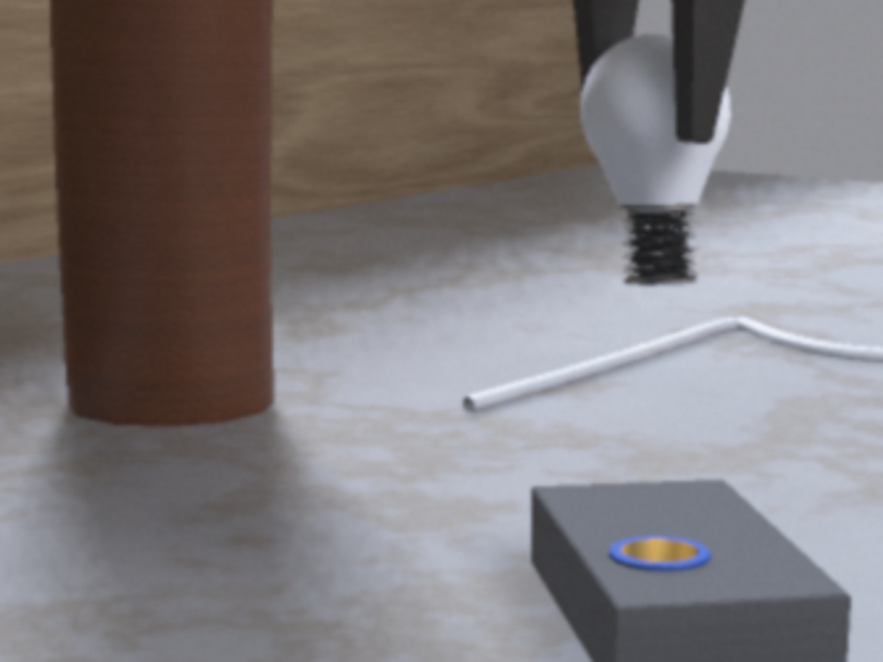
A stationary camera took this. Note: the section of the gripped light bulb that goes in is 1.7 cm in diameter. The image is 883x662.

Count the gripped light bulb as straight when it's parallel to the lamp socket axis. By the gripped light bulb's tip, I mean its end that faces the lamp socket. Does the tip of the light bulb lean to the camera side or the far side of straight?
It leans to the camera side, by 5°.

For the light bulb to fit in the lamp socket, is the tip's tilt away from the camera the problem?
No

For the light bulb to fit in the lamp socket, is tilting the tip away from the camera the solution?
Yes

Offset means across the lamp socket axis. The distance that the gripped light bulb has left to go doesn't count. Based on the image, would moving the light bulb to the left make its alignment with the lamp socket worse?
Yes

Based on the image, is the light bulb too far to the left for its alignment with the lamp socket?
Yes

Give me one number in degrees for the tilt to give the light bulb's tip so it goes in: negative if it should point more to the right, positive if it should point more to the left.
+3°

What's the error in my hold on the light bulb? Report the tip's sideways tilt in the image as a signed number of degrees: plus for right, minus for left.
3°
